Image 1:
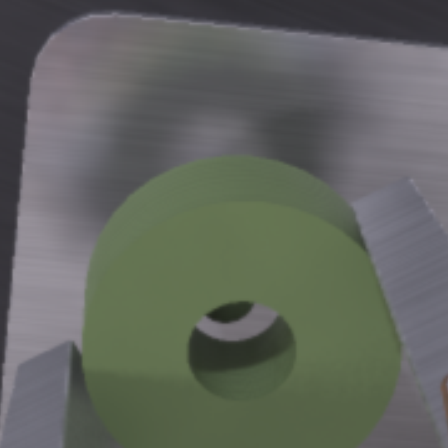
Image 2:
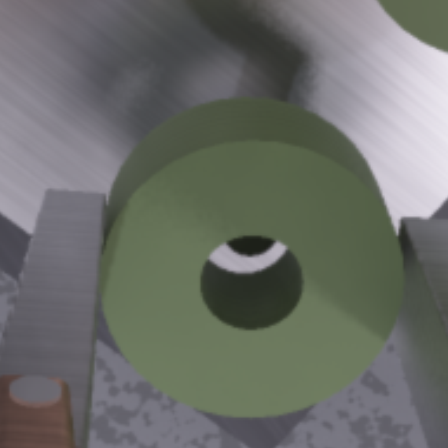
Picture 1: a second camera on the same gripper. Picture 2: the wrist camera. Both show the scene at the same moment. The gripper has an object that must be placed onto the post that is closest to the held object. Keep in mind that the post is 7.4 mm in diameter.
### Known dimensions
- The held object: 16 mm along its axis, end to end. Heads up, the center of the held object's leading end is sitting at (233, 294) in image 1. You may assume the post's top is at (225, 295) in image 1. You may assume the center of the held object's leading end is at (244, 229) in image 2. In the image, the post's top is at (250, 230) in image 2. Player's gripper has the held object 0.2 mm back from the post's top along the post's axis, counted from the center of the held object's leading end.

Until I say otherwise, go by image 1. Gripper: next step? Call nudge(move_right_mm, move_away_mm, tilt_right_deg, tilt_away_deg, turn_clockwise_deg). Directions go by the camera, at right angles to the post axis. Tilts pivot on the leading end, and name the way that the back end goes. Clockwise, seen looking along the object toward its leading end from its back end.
nudge(-0.9, 0.1, 0, 0, 0)
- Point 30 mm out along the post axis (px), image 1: (241, 412)
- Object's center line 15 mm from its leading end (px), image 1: (241, 348)
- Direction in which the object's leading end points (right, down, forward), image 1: [0.00, -0.29, 0.96]
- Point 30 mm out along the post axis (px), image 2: (268, 341)
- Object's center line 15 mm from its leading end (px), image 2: (251, 280)
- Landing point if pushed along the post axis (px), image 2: (244, 228)
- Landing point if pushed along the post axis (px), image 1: (233, 294)
